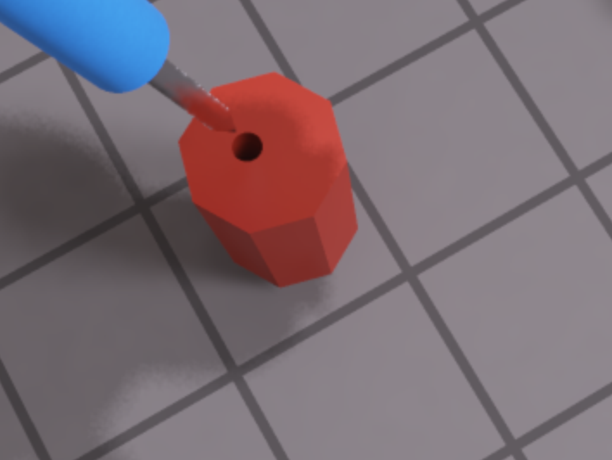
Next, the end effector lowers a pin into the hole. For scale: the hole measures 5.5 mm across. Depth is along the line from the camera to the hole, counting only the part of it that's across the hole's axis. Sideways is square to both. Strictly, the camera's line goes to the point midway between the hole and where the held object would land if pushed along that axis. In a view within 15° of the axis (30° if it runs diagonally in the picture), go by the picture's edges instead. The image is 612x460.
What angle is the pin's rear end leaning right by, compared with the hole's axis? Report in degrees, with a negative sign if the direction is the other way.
-14
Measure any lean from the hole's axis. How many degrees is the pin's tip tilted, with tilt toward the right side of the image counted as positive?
14°
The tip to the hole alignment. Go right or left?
Right
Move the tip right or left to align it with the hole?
Right
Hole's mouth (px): (247, 146)
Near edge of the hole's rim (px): (253, 160)
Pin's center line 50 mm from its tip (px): (73, 6)
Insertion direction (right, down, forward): [0.01, 0.22, 0.98]
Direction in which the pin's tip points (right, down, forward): [0.26, 0.19, 0.95]
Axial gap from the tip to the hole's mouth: 8.7 mm
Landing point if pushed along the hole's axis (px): (242, 147)
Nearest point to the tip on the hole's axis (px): (239, 130)
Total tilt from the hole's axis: 15 degrees
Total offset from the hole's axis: 0.9 mm
